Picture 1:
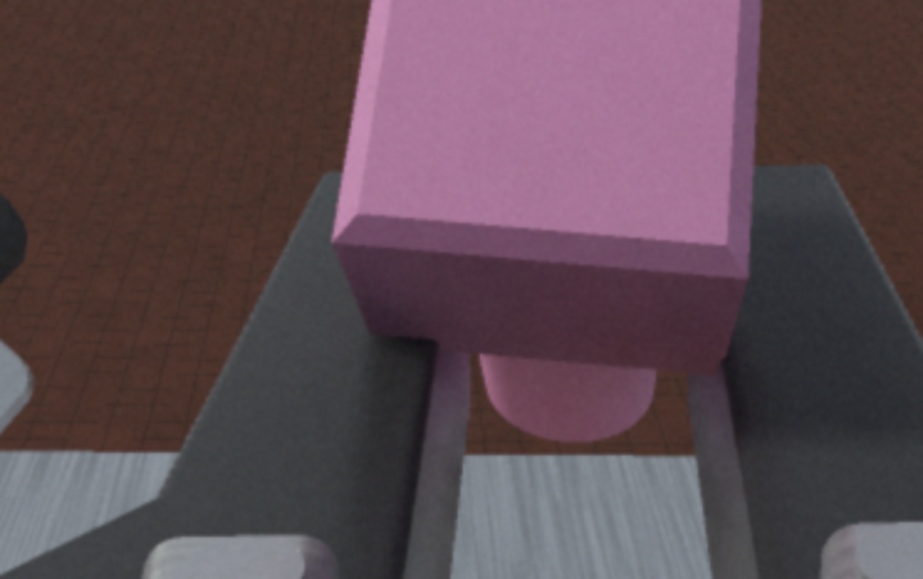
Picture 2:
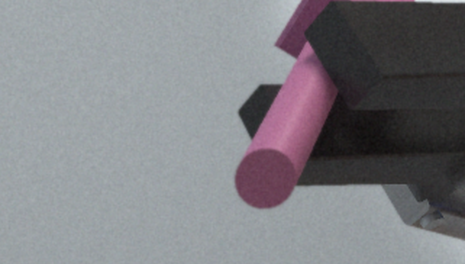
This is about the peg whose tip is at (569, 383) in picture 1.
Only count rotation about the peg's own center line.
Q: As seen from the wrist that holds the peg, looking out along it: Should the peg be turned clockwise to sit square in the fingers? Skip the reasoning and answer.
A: No

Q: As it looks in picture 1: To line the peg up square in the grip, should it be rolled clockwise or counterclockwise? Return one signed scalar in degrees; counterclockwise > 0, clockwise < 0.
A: 6

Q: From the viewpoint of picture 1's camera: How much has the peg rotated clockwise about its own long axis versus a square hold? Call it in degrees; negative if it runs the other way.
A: 6

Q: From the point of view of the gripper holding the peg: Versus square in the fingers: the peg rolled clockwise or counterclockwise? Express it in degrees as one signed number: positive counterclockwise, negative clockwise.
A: -6

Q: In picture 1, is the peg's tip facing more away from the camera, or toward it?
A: Away
